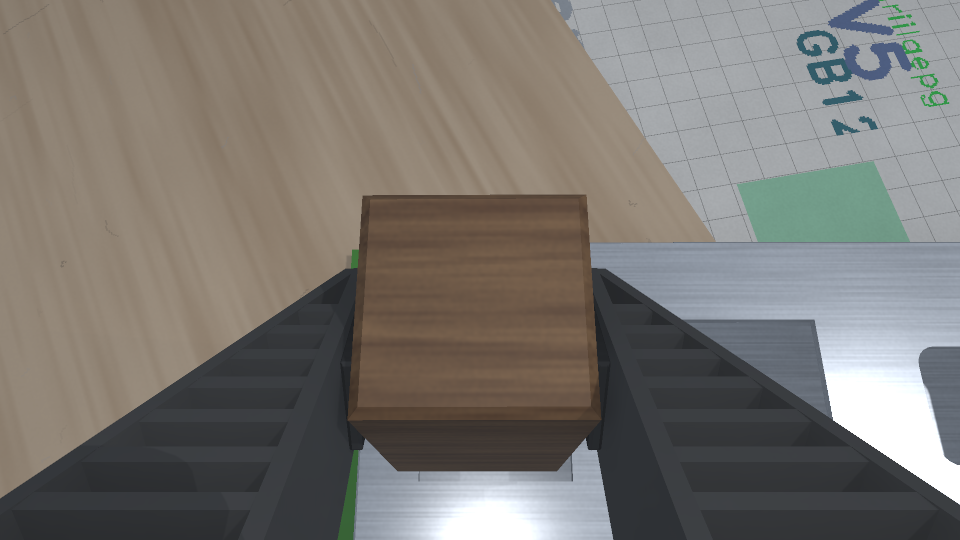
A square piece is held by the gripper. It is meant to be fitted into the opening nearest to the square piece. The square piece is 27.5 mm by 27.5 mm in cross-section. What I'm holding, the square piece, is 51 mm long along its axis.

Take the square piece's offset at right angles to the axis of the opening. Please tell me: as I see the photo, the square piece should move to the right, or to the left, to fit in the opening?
To the right
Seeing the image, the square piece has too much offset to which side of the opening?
The left
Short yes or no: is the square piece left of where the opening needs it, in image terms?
Yes
